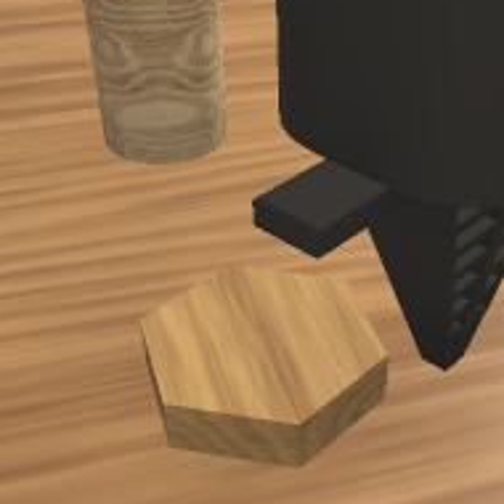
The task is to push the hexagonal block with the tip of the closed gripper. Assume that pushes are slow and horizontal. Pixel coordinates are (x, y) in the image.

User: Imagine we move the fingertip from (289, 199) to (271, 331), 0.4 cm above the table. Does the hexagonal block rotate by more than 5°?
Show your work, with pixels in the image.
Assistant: In the image, it goes mostly down.
The center of mass is at (262, 358). Projected to the push's height, it's at (263, 367).
The push's line passes through the center of mass.
Pushing down, through the center of mass, slides it with almost no turn.
Answer: No.
